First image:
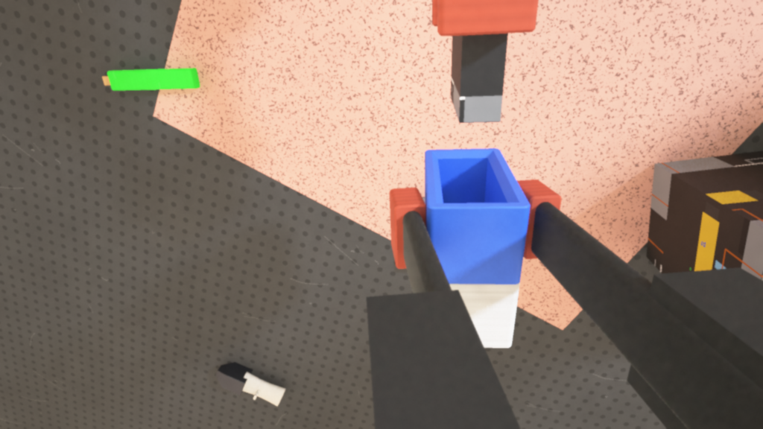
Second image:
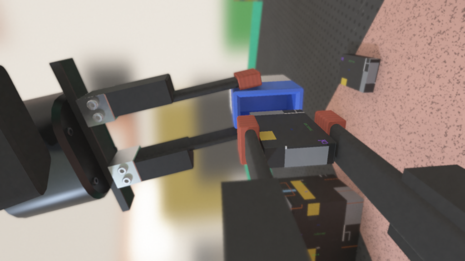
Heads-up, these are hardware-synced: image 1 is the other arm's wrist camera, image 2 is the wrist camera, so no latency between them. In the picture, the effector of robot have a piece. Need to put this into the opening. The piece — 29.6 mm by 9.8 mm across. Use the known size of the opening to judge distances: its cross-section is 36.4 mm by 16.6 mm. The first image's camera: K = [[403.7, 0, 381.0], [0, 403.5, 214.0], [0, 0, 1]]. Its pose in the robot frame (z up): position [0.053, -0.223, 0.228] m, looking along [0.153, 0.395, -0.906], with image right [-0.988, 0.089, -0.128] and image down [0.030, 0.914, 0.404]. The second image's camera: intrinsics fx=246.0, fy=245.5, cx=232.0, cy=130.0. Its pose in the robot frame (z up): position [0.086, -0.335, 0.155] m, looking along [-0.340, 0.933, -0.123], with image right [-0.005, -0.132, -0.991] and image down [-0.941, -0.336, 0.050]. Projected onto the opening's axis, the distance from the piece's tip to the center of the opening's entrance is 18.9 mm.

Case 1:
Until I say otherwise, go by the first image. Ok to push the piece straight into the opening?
Yes. It's lined up and straight, so push it straight in.
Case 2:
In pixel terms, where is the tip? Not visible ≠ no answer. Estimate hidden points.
(472, 108)
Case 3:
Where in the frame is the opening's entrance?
(468, 173)
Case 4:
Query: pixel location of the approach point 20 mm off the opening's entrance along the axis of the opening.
(472, 104)
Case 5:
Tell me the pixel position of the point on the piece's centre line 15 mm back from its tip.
(475, 49)
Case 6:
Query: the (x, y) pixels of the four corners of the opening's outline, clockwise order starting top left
(437, 153), (488, 152), (510, 199), (443, 199)
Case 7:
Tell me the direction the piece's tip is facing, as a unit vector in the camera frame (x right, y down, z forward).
[0.05, 0.89, 0.46]
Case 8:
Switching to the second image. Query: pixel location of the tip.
(275, 118)
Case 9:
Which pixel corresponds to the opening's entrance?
(268, 108)
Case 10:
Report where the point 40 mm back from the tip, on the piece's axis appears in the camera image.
(296, 150)
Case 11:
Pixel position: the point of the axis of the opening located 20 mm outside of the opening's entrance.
(275, 119)
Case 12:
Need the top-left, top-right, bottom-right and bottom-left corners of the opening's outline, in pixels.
(240, 98), (296, 94), (295, 119), (240, 122)
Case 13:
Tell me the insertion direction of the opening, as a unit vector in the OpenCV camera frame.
[-0.07, -0.38, 0.92]
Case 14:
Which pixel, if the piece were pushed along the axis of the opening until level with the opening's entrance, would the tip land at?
(268, 108)
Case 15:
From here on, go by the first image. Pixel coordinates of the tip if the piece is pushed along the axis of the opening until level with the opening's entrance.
(468, 173)
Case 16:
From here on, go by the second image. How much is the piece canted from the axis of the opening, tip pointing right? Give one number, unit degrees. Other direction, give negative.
0
